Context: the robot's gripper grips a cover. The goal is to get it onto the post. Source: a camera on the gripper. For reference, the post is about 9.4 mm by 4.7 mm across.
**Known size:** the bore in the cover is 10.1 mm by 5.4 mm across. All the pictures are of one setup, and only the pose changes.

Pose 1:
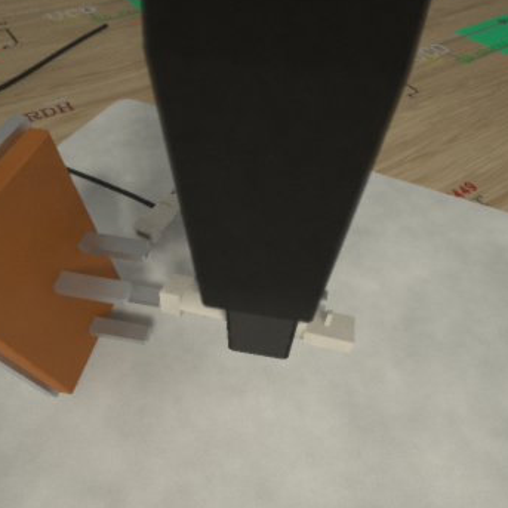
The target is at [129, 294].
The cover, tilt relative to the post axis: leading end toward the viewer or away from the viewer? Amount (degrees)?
Away, 5°
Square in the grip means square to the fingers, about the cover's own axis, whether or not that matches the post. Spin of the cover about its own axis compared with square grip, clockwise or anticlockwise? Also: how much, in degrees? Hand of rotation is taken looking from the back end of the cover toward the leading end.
Clockwise, 18°
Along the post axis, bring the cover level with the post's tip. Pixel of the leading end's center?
[125, 284]
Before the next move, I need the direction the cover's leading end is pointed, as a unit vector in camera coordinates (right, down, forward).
[-0.96, -0.23, 0.15]
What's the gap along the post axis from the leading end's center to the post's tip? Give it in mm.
18.3 mm

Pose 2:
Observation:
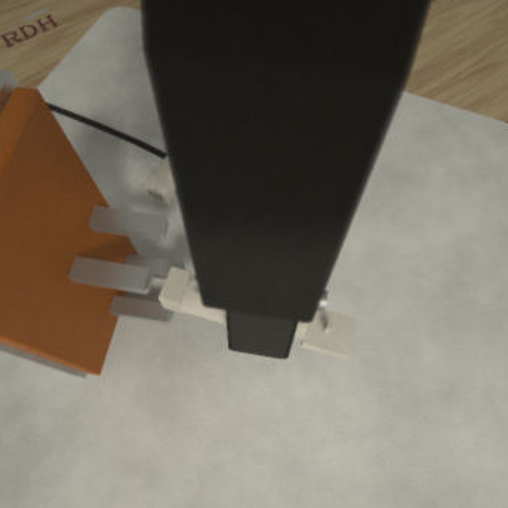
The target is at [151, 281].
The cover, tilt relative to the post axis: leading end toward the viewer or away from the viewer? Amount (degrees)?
Away, 2°
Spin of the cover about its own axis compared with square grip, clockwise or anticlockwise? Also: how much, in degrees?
Anticlockwise, 11°
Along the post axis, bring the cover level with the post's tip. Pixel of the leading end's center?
[152, 284]
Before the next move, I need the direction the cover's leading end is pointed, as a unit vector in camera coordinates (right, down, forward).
[-0.96, -0.28, 0.09]
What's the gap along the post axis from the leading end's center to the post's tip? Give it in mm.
6.2 mm

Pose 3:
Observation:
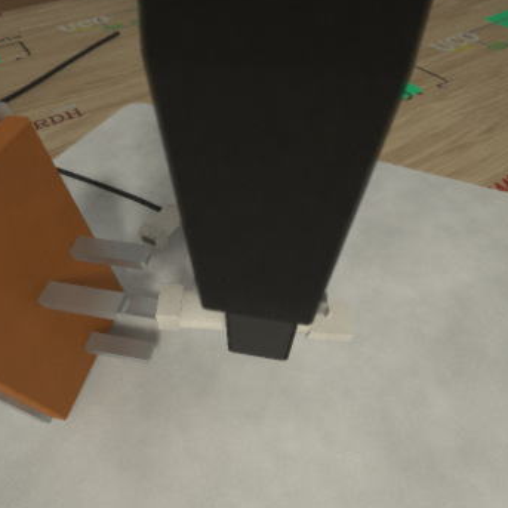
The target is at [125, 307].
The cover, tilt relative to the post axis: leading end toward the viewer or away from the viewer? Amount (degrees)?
Toward, 13°
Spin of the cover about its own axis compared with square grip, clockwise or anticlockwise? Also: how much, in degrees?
Anticlockwise, 1°
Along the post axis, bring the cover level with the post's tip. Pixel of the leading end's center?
[132, 301]
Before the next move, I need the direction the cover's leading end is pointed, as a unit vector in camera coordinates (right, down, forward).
[-0.99, -0.07, -0.11]
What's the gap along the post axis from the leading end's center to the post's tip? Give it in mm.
11.0 mm

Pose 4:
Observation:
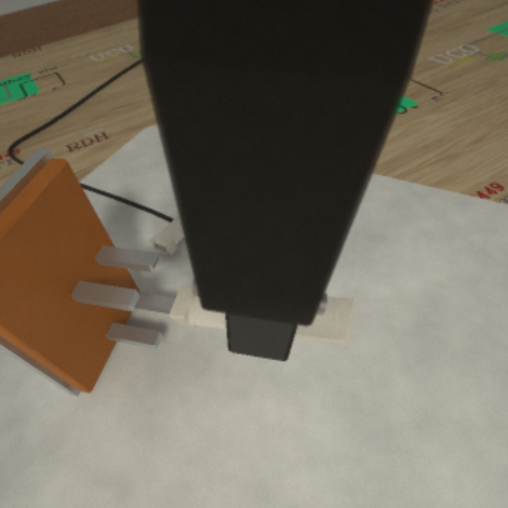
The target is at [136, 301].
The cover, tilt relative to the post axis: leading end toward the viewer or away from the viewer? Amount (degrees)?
Away, 18°
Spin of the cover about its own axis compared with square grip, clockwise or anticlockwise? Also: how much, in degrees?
Anticlockwise, 9°
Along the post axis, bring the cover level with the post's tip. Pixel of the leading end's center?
[134, 298]
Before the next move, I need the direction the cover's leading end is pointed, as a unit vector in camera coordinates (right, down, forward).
[-0.87, -0.12, 0.49]
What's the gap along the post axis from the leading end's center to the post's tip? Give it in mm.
23.1 mm

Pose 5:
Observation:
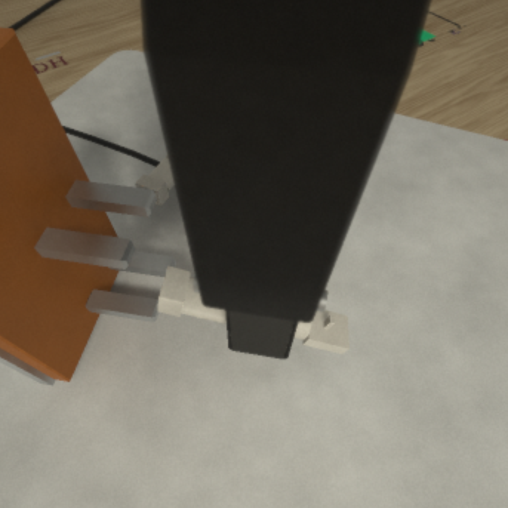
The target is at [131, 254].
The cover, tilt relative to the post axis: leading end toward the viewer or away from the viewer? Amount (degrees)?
Toward, 15°
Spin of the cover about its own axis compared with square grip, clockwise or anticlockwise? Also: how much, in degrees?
Clockwise, 1°
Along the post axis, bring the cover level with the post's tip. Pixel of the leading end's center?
[138, 284]
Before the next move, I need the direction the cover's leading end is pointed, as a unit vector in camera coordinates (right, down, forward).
[-0.96, -0.23, -0.18]
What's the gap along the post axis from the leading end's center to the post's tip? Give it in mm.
9.3 mm

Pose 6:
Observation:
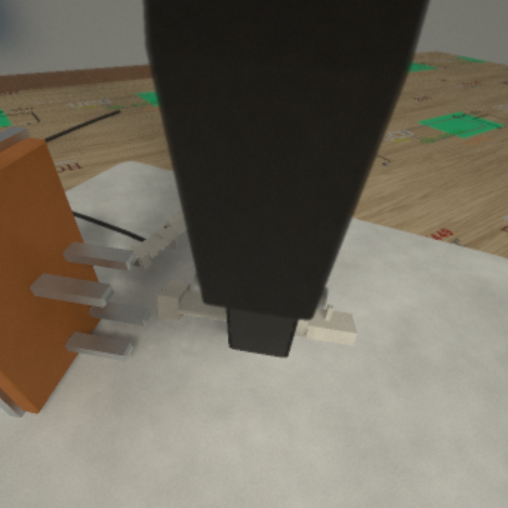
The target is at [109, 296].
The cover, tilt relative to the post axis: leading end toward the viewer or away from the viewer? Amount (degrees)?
0°
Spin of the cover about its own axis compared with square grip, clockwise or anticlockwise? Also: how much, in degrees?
Clockwise, 28°
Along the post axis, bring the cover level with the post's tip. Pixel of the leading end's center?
[107, 289]
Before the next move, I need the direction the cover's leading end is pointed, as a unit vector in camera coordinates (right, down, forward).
[-0.98, -0.17, 0.09]
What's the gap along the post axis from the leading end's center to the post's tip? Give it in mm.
24.3 mm

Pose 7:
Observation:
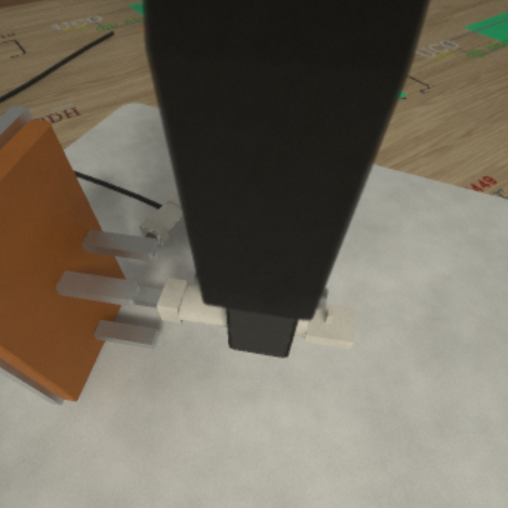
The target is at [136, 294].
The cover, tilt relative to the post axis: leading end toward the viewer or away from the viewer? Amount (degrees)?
0°
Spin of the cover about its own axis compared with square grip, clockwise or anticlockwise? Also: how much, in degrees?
0°
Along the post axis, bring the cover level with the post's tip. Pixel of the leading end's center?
[136, 294]
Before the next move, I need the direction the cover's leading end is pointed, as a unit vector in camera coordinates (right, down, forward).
[-0.98, -0.16, 0.09]
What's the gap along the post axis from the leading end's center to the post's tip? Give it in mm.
12.0 mm

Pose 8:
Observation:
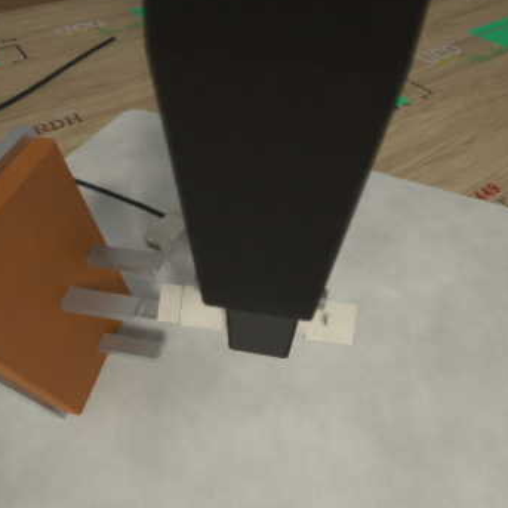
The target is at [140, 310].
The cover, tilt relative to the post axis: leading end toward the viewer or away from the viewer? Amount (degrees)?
Toward, 1°
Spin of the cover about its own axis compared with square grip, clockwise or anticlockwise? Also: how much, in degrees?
Anticlockwise, 31°
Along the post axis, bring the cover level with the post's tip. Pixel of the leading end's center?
[142, 299]
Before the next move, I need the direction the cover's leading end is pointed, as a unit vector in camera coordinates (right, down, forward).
[-0.99, -0.12, 0.07]
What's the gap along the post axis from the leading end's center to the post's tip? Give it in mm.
8.8 mm
